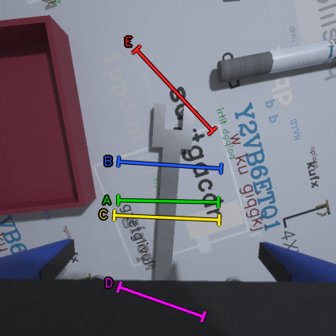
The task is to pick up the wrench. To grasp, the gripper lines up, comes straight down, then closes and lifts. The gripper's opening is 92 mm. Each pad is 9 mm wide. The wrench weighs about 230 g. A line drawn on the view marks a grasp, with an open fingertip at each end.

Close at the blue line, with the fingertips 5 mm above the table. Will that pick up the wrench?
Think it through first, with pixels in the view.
Open fingertips: (118, 161) and (221, 168)
Way in: clear.
The fingers overlap it by 5 mm from their tips.
Width at the pads: 14 mm
Once gripped, the pads press on it head-on.
Weight: about 230 g
Center of mass: (168, 201), 33 mm horizontally from the middle of where it's gripped
The pads can hold that.
Answer: Yes.
